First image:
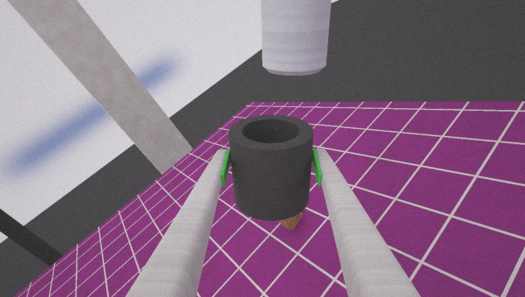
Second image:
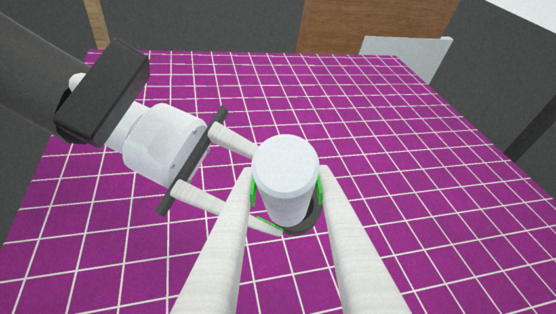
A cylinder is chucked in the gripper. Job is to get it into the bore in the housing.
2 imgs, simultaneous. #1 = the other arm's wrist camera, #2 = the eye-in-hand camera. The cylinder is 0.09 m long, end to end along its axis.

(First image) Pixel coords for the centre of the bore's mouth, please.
x=270, y=130

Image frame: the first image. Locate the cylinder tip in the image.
x=293, y=69

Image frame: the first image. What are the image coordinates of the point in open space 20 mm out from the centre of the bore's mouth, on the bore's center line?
x=270, y=90

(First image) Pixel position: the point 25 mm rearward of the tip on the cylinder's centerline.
x=295, y=4

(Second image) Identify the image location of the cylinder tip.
x=287, y=206

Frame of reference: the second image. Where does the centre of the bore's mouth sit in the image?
x=295, y=203

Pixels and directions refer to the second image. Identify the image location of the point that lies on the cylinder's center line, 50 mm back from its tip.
x=286, y=188

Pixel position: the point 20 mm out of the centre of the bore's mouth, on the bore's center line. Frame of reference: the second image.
x=296, y=197

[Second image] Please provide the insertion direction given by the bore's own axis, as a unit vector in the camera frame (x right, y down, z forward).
[0.04, 0.35, 0.94]

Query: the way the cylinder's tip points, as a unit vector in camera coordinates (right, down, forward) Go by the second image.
[0.04, 0.35, 0.94]

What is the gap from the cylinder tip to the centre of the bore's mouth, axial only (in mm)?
30.0 mm

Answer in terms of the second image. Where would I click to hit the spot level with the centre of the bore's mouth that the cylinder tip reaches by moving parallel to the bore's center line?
x=287, y=214

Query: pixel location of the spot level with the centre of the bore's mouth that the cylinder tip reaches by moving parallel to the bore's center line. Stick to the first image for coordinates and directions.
x=292, y=131

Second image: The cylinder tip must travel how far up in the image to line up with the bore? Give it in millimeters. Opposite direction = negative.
8.3

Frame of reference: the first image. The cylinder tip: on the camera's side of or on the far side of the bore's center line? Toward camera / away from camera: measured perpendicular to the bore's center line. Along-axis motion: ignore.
camera's side

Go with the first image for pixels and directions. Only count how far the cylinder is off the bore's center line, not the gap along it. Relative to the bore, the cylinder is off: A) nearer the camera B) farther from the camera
A
